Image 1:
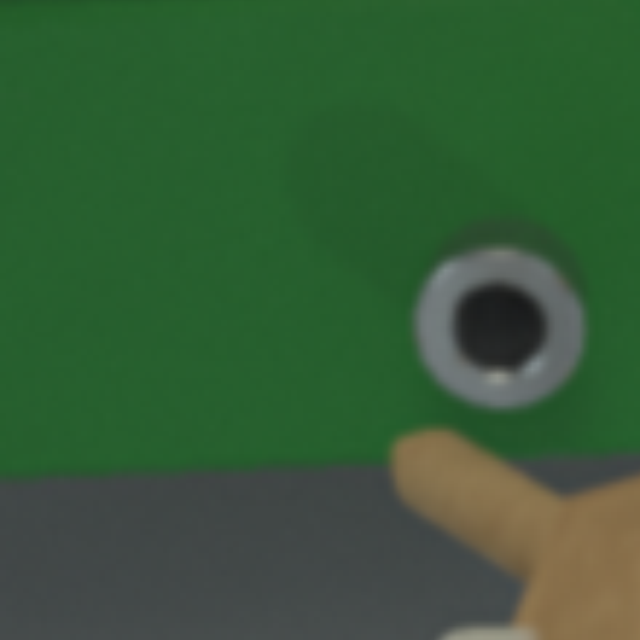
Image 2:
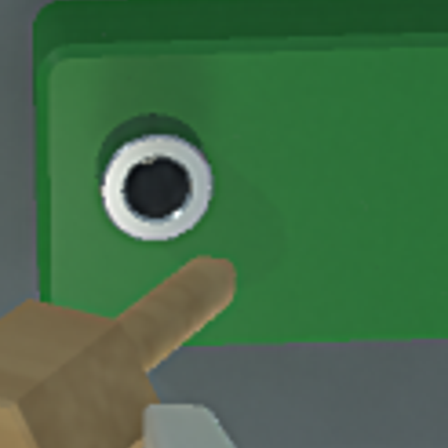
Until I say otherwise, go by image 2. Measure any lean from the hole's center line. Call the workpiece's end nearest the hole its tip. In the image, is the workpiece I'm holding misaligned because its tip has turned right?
Yes
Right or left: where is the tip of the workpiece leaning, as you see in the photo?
right
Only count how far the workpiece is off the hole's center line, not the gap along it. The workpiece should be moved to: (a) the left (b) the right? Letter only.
a
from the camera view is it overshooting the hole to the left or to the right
to the right
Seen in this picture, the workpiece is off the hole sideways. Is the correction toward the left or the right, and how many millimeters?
Toward the left, 4 mm
